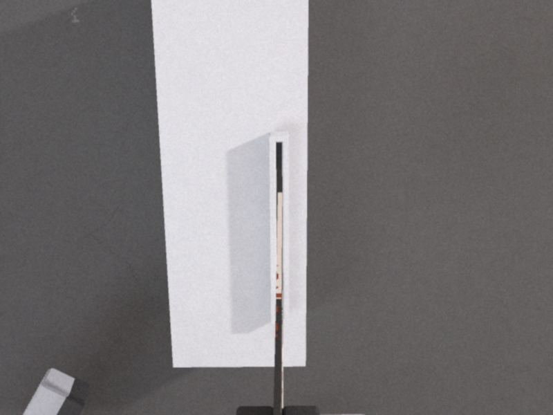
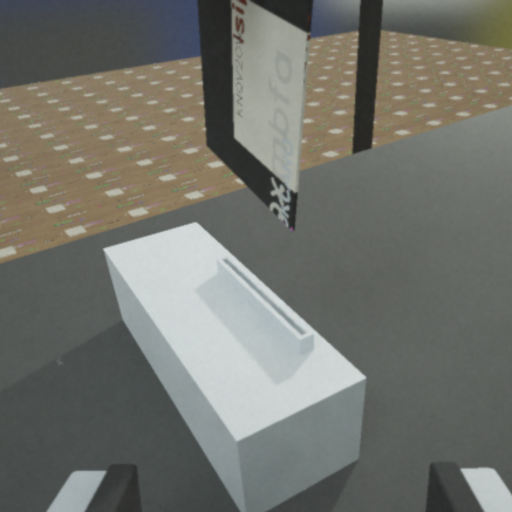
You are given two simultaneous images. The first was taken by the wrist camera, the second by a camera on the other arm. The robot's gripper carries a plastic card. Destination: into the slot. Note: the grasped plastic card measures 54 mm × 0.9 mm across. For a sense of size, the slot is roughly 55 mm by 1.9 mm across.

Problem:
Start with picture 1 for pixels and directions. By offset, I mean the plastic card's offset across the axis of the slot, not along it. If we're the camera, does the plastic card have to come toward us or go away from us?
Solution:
away from us
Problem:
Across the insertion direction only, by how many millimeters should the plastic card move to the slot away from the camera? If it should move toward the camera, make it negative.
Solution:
+4.4 mm
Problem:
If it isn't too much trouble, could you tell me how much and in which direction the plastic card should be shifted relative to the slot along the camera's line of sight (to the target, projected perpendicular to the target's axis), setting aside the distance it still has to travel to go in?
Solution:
4.4 mm away from the camera
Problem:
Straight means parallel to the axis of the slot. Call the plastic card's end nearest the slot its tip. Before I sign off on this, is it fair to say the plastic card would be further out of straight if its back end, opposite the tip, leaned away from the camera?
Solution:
Yes
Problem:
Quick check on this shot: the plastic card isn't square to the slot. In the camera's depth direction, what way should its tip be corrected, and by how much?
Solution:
Away from the camera, 9.8°
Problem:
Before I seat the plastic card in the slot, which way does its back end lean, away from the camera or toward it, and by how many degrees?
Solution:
Away from the camera, by 9.8 degrees.
